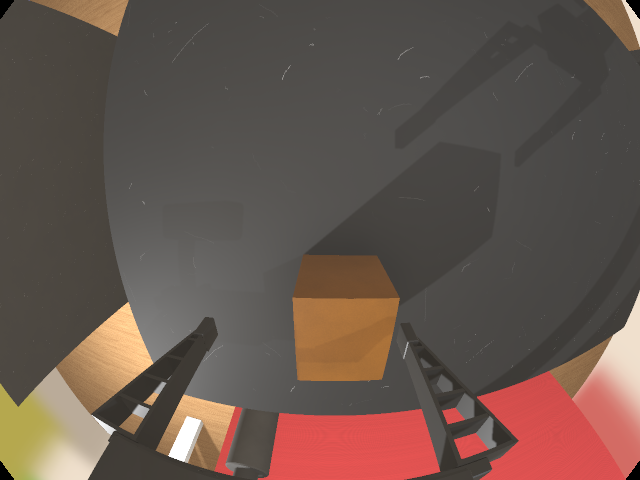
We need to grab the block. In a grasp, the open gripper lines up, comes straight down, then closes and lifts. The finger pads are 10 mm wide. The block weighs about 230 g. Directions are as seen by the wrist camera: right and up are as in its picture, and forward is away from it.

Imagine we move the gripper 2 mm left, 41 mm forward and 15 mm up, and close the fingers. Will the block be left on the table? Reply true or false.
true

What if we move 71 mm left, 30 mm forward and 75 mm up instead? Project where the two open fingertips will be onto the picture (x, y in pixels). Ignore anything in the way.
(150, 204) and (274, 199)

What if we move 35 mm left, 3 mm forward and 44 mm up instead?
(164, 246) and (333, 250)

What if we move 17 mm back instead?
(203, 337) and (408, 344)

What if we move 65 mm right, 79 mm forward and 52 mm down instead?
(328, 352) and (432, 346)

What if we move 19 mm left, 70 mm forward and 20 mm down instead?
(230, 319) and (347, 325)

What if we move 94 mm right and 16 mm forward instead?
(379, 320) and (506, 308)

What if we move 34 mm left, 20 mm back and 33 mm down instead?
(160, 381) and (336, 407)

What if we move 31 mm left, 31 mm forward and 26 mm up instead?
(192, 272) and (337, 277)
